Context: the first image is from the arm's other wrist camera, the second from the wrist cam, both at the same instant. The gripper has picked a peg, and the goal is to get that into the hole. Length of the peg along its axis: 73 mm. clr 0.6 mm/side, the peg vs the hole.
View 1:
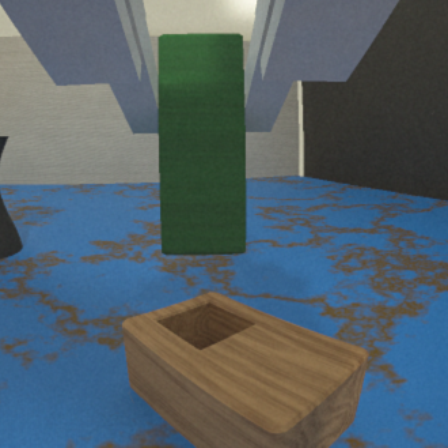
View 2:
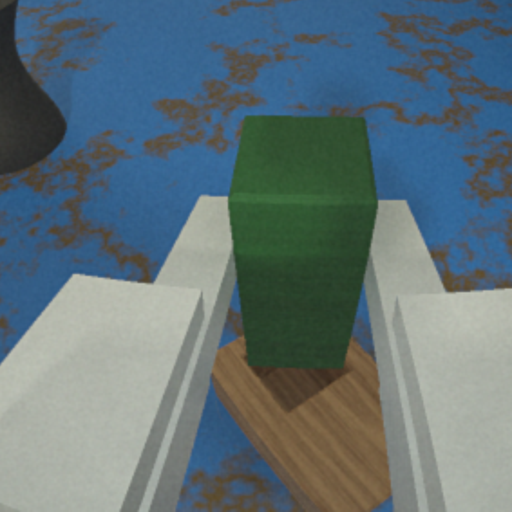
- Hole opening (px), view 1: (205, 321)
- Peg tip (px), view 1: (203, 244)
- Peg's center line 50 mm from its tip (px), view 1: (201, 105)
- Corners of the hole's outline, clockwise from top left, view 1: (156, 319), (209, 300), (256, 322), (200, 348)
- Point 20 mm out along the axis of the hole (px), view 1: (204, 277)
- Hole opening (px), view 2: (296, 363)
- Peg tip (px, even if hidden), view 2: (297, 330)
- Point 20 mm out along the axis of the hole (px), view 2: (297, 339)
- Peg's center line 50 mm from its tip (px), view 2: (302, 226)
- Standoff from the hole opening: 35 mm
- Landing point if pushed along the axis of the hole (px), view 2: (295, 375)
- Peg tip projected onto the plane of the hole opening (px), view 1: (205, 327)

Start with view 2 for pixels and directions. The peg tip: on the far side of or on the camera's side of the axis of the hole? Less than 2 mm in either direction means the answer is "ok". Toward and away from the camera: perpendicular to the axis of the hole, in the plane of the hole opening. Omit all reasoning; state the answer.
Camera's side

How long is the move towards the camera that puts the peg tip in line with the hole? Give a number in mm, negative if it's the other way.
-5
